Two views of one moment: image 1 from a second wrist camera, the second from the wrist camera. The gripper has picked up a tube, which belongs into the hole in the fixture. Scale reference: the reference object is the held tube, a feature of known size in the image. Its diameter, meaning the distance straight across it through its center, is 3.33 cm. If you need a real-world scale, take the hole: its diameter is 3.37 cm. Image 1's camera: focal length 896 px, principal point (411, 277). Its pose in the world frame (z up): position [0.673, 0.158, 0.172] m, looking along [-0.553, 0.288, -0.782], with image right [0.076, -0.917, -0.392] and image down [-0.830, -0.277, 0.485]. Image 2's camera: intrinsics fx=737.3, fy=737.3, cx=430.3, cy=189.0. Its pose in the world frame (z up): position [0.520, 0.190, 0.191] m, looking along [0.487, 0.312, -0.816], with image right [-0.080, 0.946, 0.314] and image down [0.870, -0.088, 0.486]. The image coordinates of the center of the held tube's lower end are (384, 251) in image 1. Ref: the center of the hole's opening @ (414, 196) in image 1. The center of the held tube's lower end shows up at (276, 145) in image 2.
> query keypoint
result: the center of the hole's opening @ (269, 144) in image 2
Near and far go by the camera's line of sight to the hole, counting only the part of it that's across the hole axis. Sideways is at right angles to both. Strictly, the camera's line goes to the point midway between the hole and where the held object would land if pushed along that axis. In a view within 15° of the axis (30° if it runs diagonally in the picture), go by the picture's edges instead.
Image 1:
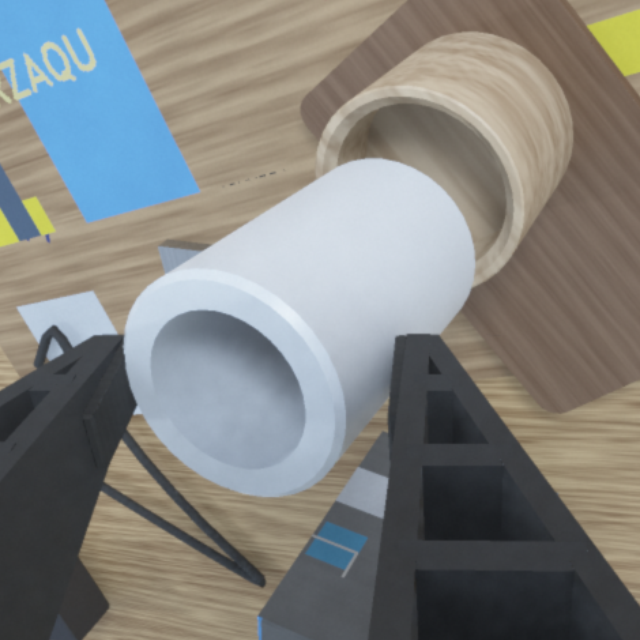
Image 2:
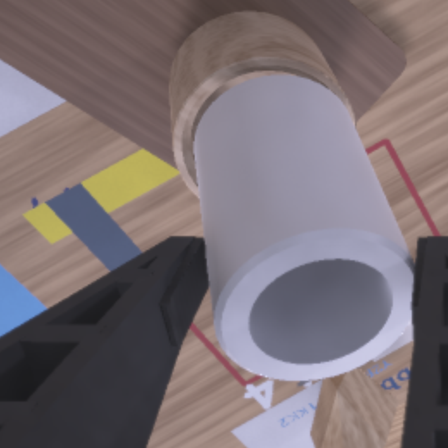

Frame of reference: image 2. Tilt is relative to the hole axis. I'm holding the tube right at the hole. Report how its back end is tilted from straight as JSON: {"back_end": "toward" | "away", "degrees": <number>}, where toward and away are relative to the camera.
{"back_end": "away", "degrees": 6.4}

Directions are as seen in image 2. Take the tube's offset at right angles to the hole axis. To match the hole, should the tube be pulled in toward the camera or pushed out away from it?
Pushed out

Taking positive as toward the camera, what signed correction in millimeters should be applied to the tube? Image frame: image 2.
-5.1 mm
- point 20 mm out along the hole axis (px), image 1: (366, 246)
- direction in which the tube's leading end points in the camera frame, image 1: [0.38, -0.39, 0.84]
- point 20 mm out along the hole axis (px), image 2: (282, 186)
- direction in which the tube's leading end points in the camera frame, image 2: [-0.30, -0.58, 0.75]
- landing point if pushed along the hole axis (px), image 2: (269, 122)
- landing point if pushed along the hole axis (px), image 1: (411, 221)
